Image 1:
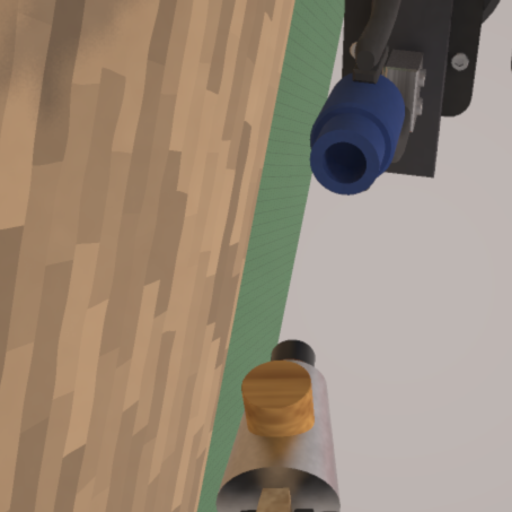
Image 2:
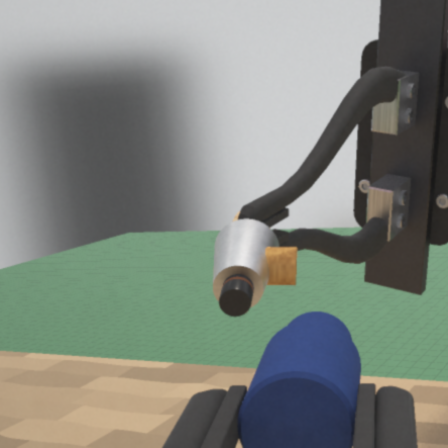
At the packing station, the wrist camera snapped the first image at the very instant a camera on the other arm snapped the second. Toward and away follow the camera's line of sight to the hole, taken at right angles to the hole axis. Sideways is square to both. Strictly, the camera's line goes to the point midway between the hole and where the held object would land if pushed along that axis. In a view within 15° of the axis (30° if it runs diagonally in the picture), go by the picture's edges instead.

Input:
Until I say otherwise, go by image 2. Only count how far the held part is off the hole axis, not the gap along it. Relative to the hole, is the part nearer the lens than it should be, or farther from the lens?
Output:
Farther
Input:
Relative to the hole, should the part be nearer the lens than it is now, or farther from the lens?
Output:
Nearer
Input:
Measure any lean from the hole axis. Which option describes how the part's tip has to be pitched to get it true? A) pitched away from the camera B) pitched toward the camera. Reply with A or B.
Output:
B
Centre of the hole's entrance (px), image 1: [344, 163]
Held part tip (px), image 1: [293, 355]
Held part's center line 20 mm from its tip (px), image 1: [281, 474]
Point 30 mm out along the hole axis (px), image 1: [302, 264]
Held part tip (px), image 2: [234, 303]
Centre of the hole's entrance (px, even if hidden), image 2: [316, 345]
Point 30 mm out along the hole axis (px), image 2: [332, 282]
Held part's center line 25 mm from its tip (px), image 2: [247, 247]
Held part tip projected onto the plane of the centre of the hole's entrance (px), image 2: [198, 360]
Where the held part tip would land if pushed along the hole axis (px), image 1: [327, 260]
